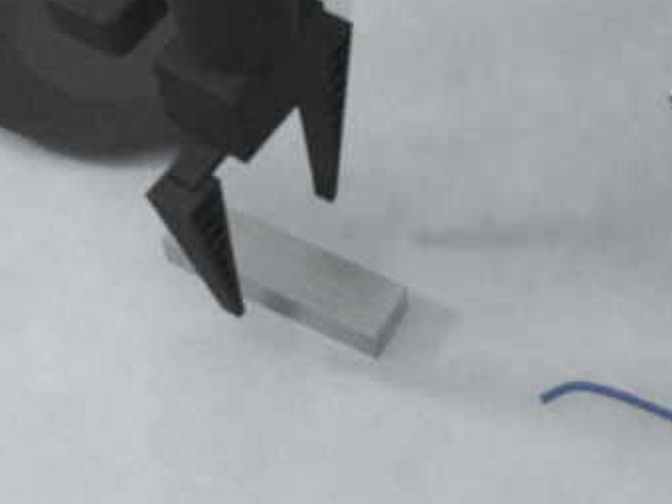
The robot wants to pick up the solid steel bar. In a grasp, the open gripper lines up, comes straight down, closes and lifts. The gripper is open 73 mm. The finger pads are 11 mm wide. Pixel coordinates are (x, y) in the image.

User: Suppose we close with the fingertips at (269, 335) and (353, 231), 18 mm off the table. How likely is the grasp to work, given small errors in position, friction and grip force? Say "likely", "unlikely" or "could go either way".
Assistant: could go either way
